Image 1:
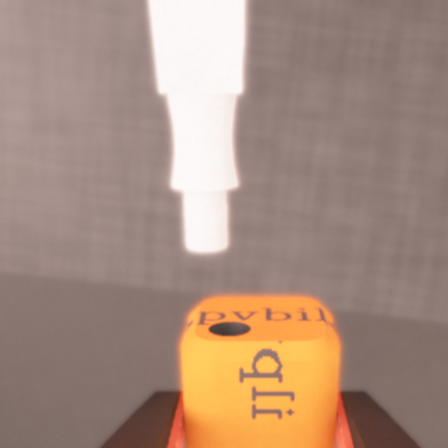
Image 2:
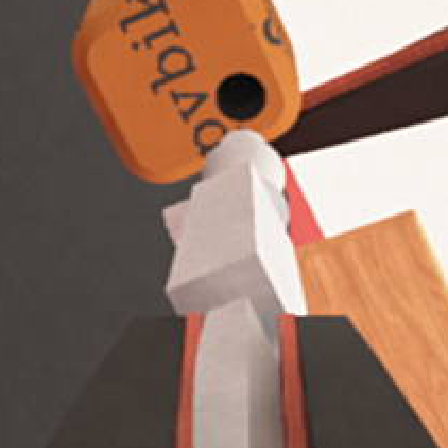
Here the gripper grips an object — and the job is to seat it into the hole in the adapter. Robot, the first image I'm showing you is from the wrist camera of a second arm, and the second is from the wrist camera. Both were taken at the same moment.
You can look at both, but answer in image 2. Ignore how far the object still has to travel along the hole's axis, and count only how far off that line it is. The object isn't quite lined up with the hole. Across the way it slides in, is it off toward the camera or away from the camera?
away
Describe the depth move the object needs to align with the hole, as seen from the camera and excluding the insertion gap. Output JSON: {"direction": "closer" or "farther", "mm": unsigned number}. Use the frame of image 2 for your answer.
{"direction": "closer", "mm": 3}
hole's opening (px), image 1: (229, 328)
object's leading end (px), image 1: (207, 246)
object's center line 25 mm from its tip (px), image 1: (200, 41)
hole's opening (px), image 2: (240, 97)
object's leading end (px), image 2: (242, 152)
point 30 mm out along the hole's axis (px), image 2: (241, 182)
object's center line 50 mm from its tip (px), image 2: (245, 355)
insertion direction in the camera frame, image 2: [-0.01, -0.36, 0.93]
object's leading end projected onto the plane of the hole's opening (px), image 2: (242, 122)
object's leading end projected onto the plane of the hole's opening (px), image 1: (209, 326)
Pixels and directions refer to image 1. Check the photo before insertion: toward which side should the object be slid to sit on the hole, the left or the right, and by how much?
The right, 3 mm
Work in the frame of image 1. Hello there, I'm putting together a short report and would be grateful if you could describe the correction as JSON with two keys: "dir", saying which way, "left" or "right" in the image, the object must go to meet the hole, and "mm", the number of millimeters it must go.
{"dir": "right", "mm": 3}
